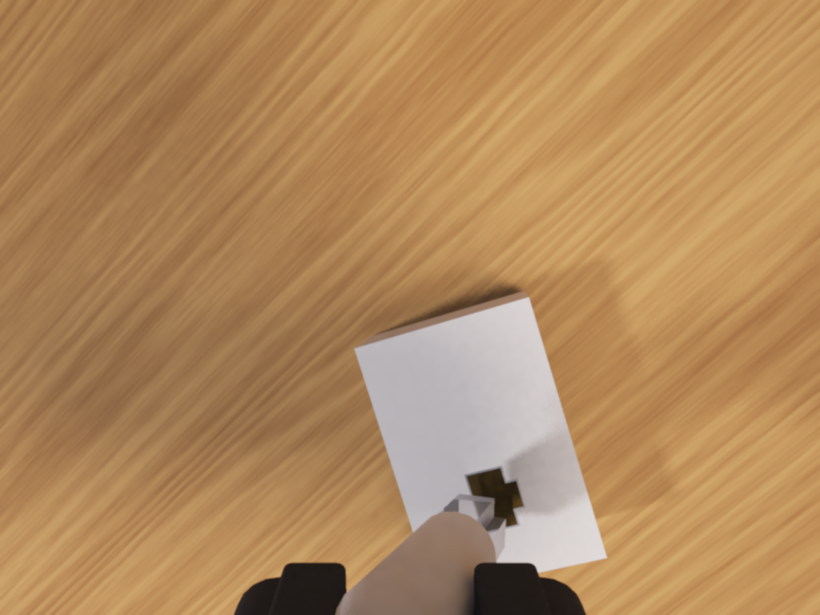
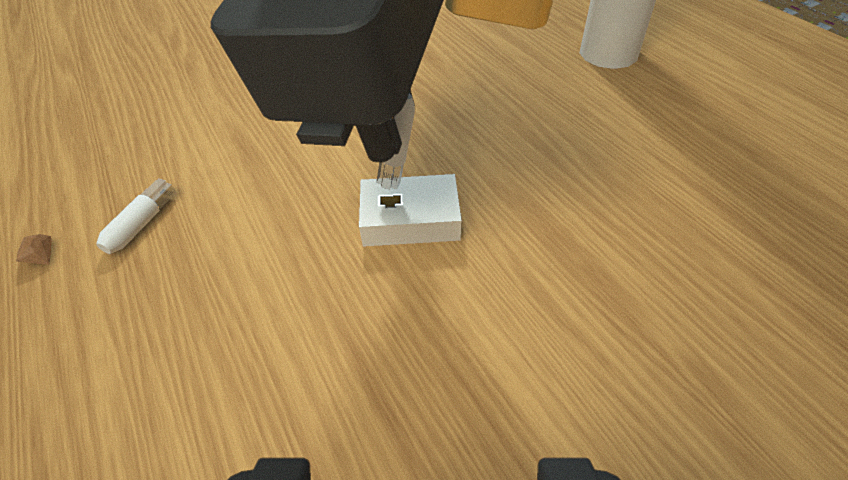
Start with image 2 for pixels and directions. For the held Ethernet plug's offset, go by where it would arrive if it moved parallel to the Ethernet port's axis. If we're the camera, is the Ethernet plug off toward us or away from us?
away from us

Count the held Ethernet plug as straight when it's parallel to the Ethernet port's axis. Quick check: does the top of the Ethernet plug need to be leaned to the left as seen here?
Yes.

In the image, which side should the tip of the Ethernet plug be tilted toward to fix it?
Right

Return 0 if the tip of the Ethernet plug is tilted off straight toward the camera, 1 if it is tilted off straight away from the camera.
0

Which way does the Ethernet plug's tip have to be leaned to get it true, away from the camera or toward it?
Away

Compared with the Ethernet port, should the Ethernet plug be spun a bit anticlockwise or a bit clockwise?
anticlockwise

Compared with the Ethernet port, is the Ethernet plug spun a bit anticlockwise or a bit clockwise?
clockwise
